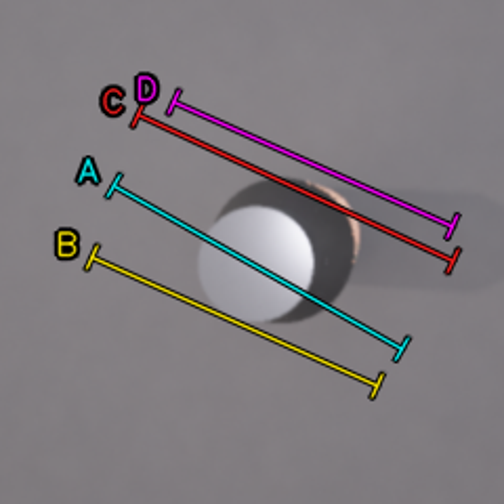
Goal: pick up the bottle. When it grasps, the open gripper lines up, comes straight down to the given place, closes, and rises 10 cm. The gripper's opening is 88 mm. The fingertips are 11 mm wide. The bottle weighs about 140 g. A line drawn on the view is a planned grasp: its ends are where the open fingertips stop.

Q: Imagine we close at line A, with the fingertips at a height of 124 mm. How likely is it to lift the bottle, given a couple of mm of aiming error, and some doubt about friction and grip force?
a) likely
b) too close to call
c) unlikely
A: a
